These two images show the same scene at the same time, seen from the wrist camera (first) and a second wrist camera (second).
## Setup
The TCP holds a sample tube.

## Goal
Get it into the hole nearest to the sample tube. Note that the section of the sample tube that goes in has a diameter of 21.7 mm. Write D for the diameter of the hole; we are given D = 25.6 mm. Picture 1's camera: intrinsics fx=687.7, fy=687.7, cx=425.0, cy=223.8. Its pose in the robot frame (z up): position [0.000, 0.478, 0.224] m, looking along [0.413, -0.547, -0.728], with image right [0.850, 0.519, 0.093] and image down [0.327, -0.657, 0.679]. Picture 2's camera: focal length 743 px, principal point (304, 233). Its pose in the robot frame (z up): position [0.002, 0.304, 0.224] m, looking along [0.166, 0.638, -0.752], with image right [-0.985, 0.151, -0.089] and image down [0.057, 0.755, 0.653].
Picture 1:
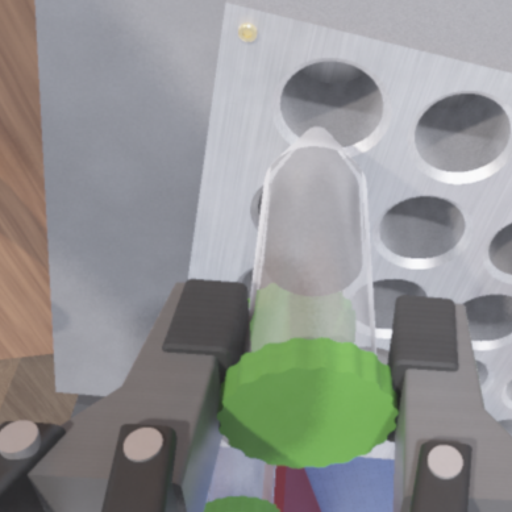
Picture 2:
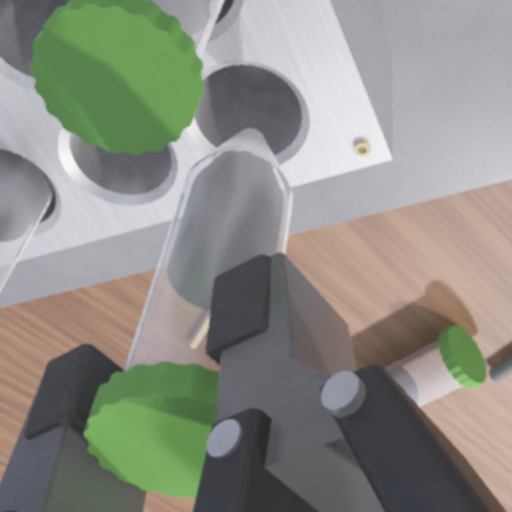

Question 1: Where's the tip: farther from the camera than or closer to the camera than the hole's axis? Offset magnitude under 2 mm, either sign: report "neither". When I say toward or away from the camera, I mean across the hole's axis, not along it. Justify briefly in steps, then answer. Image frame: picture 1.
Picture 1: tip at (317, 136), hole at (332, 111)
Picture 2: tip at (251, 138), hole at (246, 118)
Let g be the gap along the axis, d the offset away from picture 1's camera, and s the offset to the right in picture 1
s ≈ -3.4 mm
In picture 1 it looks 5.9 mm out along the axis: 0.55 g + 0.83 d + 0.01 s = 5.9
In picture 2 it looks 3.8 mm out along the axis: 0.55 g - 0.54 d + 0.63 s = 3.8
Solving: g = 10.8 mm, d = 0.0 mm
=> neither
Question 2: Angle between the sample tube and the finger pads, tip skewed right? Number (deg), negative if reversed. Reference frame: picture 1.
-5
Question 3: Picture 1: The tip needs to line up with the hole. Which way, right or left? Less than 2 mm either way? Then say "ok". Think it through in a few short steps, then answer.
Tip at (317, 136), hole at (332, 111)
Gap along the axis ≈ 10.8 mm
Pushed straight in, it lands at (318, 110)
Its miss has a component of 13.9 px left
Scale that way ≈ 4.09 px/mm
Offset = 13.9 / 4.09 = 3.4 mm
=> Right
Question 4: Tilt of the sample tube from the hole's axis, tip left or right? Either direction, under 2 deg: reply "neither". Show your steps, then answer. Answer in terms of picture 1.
Tip at (317, 136)
50 mm back along its center line: (312, 292)
If it were straight, that would be at (311, 297)
The difference has a component of 1.3 px right
At about 5.57 px/mm, that's 1.3 / 5.57 = 0.2 mm
Its back end leans asin(0.2 / 50) = 0° that way
=> neither
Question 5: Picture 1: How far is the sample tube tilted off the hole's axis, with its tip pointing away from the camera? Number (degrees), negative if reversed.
1
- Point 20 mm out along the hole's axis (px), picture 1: (331, 160)
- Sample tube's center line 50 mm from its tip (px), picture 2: (211, 310)
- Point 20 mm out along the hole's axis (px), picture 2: (231, 169)
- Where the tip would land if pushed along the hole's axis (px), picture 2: (257, 112)
